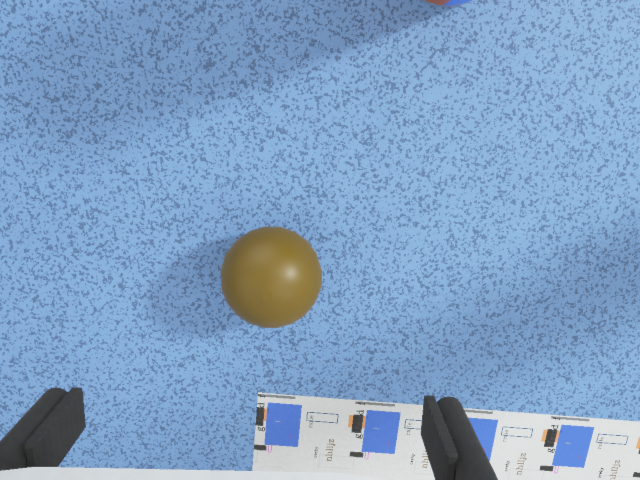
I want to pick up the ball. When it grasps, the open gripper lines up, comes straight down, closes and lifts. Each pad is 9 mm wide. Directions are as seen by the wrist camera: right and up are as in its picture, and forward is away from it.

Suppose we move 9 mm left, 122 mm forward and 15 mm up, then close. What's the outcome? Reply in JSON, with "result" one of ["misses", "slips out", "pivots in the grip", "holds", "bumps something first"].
{"result": "slips out"}

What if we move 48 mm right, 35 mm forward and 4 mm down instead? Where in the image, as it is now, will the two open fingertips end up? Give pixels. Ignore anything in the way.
[322, 379] and [573, 385]

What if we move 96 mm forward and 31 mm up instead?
[196, 247] and [373, 252]
